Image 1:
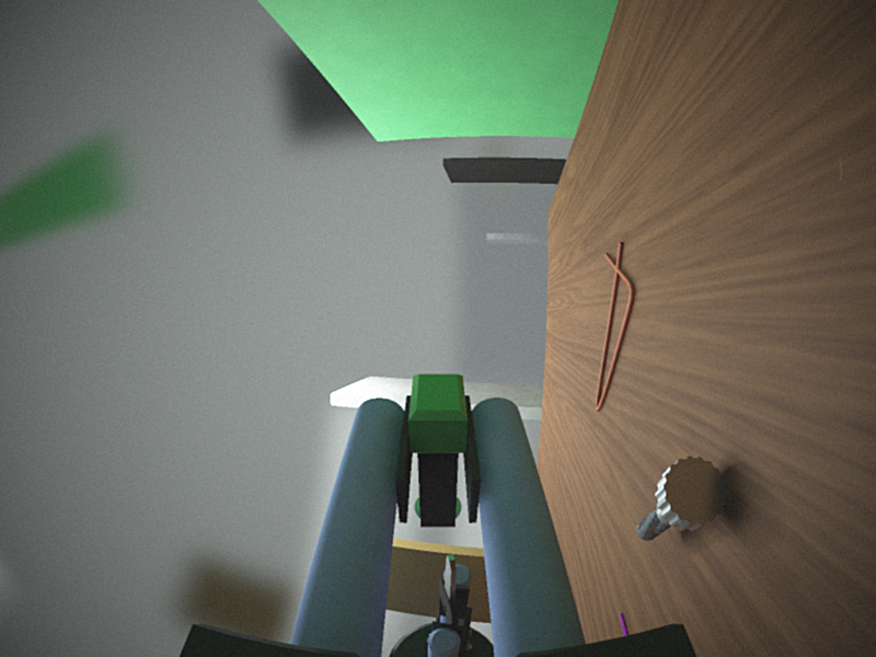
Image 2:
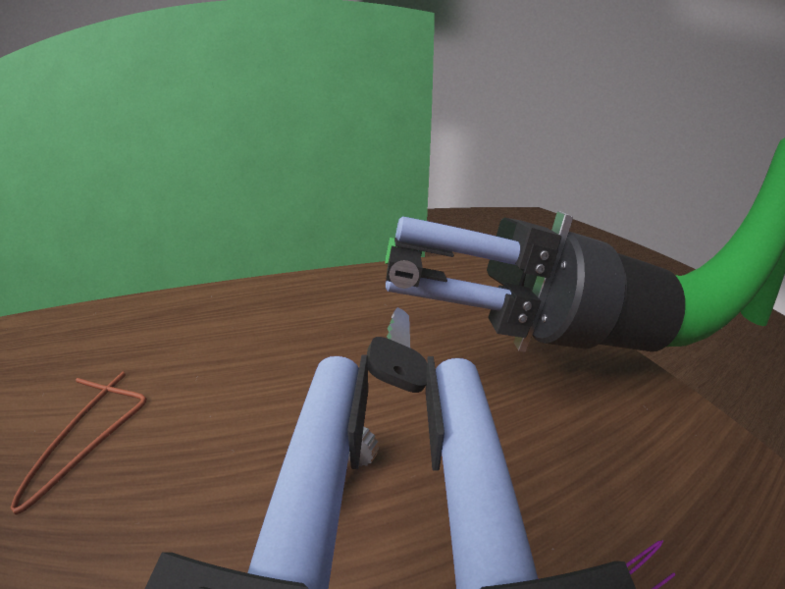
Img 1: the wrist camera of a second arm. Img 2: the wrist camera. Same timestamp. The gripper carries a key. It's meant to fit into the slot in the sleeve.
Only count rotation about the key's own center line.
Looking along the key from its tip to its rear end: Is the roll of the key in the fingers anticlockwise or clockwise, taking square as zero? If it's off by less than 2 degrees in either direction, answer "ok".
anticlockwise
